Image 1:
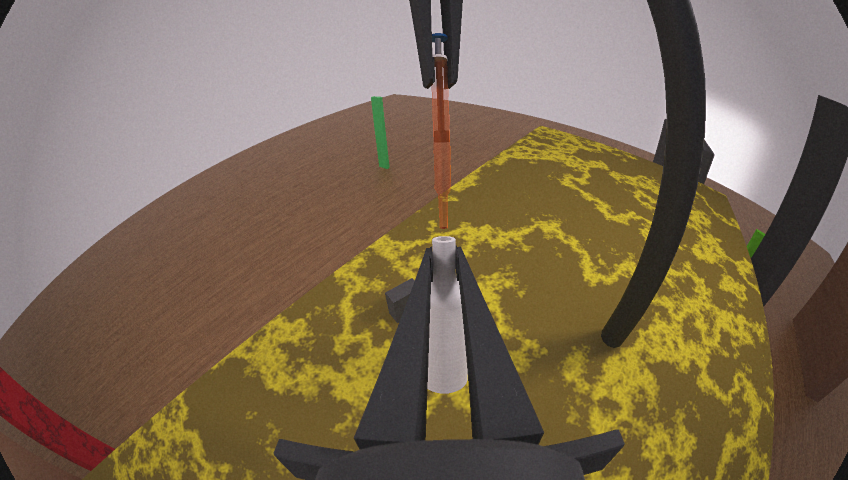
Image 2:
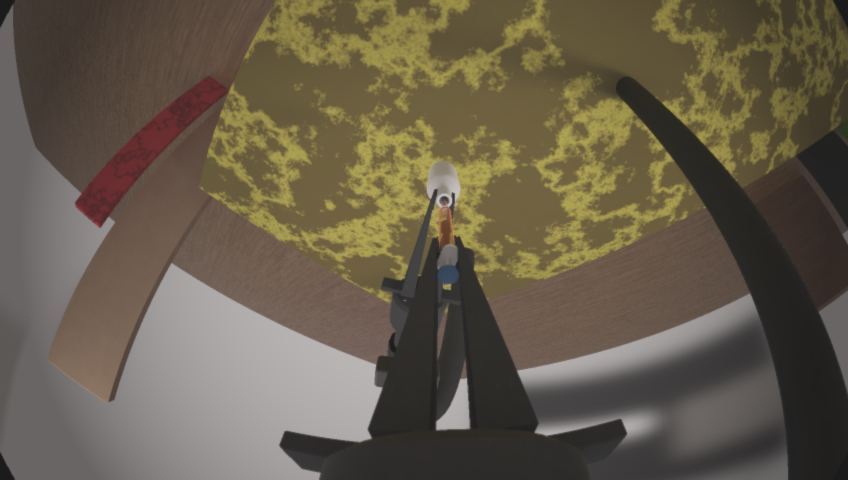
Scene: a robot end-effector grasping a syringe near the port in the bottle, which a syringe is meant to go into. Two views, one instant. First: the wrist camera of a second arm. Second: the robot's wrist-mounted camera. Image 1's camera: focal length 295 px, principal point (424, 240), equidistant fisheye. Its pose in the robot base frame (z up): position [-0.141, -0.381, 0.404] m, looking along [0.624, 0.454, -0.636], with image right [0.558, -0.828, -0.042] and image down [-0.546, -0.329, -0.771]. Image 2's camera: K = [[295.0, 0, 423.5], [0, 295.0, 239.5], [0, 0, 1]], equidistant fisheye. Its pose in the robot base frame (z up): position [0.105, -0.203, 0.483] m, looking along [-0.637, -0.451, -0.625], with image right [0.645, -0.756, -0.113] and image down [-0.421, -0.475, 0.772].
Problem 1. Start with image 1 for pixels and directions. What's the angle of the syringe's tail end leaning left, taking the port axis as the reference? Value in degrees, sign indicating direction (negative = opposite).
0
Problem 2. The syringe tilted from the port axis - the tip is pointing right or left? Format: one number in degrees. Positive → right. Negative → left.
0
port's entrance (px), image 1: (443, 238)
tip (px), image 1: (443, 227)
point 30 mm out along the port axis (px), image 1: (442, 186)
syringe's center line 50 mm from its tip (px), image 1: (441, 138)
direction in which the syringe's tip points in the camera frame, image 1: [0.03, 0.97, 0.24]
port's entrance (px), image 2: (444, 200)
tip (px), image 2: (444, 203)
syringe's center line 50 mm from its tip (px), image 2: (445, 226)
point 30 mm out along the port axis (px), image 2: (445, 213)
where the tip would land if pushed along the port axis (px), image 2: (444, 200)
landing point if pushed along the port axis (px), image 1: (443, 238)
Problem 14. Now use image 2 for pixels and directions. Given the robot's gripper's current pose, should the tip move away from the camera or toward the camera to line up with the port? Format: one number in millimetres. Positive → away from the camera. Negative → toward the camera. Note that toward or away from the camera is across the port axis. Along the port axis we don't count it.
0.0
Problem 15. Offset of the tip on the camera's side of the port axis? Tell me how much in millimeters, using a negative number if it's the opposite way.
0.0
